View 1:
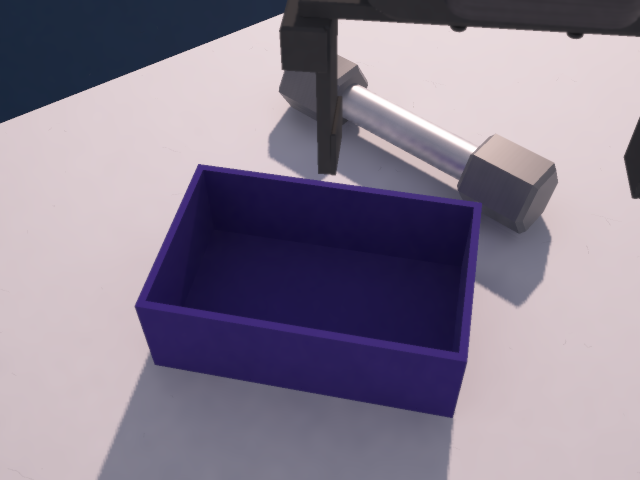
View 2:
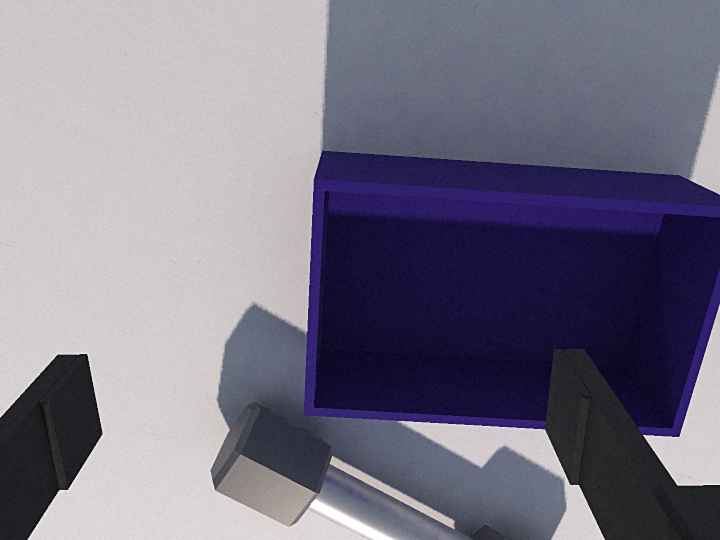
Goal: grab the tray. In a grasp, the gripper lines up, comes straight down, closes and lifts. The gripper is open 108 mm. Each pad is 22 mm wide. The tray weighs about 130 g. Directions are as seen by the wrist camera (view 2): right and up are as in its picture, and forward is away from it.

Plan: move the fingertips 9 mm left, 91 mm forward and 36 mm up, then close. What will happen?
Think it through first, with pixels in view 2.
Open fingertips: (172, 253) and (455, 250)
Their height above the table: 45 mm
Way in: clear.
The fingers overlap it by 8 mm from their tips.
Width at the pads: 4 mm
Once gripped, the pads press on it head-on.
Weight: about 130 g
Center of mass: (494, 285), 79 mm horizontally from the middle of where it's gripped
The pads can hold that.
Answer: It's held firmly, and lifts cleanly.

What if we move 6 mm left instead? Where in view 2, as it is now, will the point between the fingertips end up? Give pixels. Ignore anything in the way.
(295, 392)

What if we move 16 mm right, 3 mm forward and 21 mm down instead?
(390, 476)

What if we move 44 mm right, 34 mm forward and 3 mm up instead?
(478, 358)

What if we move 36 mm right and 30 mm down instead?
(471, 517)

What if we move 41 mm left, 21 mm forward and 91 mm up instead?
(177, 43)

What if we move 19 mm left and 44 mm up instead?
(242, 208)

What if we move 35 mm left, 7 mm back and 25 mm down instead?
(165, 507)
